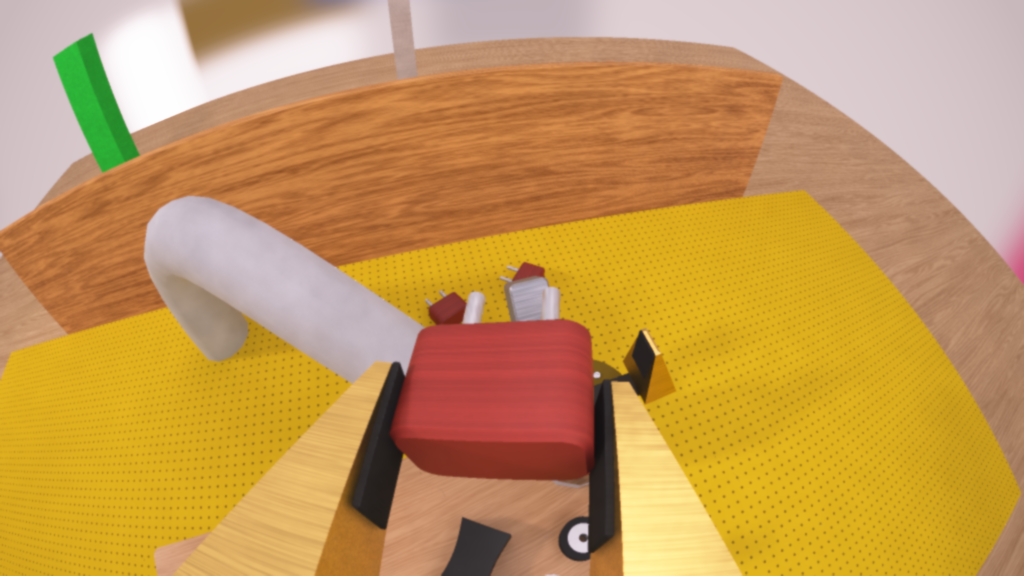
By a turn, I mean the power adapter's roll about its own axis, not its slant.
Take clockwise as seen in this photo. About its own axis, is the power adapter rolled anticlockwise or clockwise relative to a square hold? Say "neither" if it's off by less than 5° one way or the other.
anticlockwise
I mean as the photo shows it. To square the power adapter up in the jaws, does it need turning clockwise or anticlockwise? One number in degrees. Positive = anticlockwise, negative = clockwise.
-11
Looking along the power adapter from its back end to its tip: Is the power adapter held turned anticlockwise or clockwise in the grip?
anticlockwise
